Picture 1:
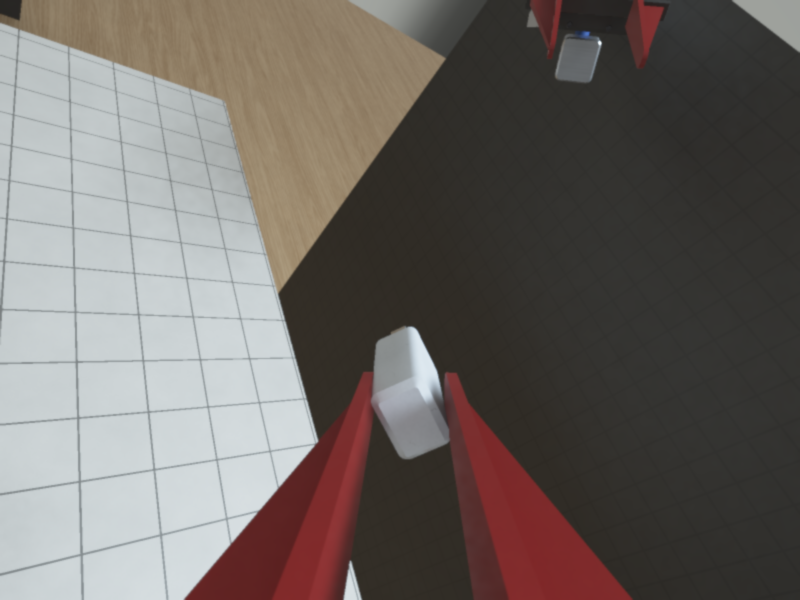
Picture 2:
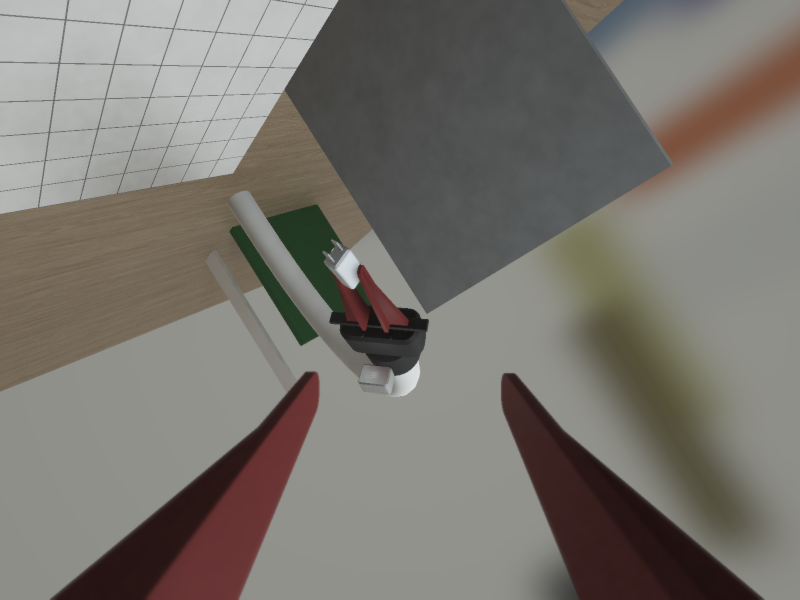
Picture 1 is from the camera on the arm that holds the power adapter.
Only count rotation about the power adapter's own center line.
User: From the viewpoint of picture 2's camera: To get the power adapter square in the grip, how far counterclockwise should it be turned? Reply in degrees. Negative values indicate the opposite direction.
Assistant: 25
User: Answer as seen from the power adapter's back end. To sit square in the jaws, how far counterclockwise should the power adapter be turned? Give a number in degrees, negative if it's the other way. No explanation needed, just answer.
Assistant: -25
